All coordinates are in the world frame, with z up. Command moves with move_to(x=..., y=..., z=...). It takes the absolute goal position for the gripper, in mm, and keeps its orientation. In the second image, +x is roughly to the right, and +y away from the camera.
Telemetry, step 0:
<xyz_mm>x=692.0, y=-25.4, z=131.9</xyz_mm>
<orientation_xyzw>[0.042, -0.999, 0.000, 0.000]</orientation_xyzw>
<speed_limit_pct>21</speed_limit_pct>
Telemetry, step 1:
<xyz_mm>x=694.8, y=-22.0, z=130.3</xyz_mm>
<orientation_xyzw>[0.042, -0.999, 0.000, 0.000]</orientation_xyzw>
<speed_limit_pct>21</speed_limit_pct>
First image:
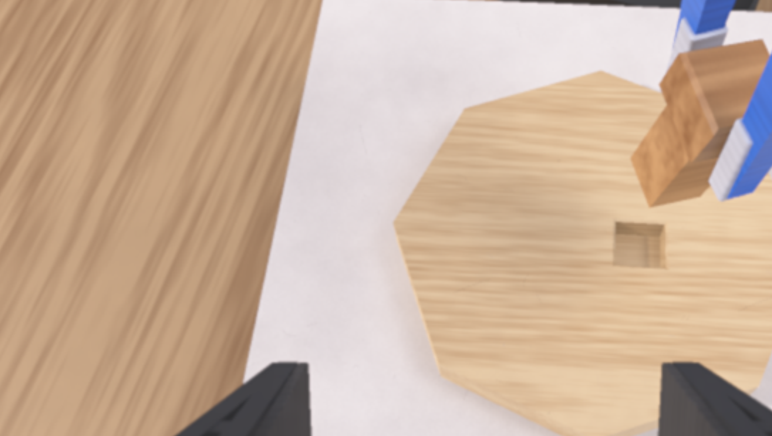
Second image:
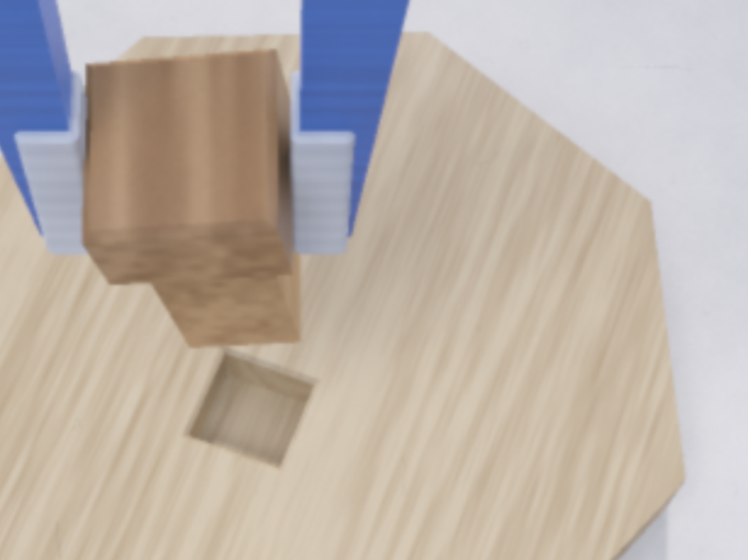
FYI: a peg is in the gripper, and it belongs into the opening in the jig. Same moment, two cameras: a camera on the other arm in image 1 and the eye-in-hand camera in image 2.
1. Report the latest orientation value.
[0.042, -0.999, 0.000, 0.000]

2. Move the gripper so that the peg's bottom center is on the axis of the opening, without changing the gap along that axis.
move_to(x=694.8, y=-22.0, z=130.3)

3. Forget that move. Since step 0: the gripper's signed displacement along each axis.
x=2.8, y=3.4, z=-1.6
